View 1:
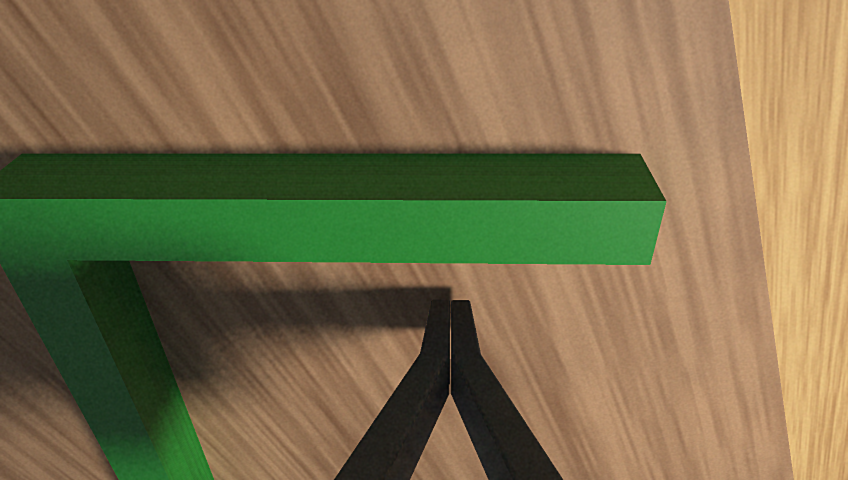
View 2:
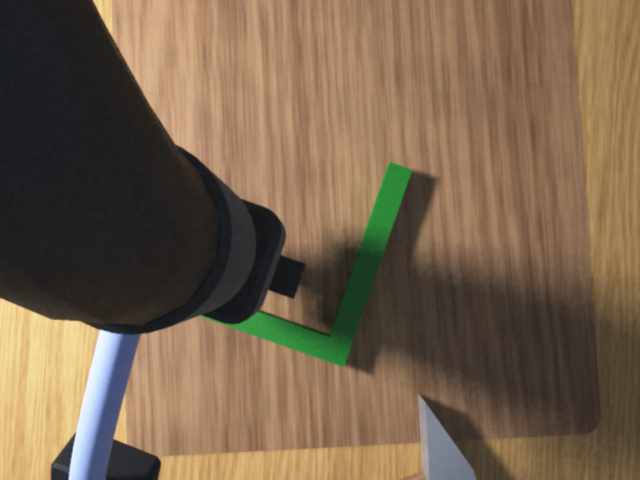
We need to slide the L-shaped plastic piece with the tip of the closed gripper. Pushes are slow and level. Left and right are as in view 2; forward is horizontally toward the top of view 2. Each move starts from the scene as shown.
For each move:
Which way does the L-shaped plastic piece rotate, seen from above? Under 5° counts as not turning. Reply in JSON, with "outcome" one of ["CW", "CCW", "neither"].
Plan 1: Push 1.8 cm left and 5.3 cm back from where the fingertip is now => {"outcome": "CCW"}
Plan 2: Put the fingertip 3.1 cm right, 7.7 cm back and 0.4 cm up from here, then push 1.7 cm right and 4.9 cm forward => {"outcome": "neither"}
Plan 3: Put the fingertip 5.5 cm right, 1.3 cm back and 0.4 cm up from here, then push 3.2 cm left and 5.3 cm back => {"outcome": "neither"}
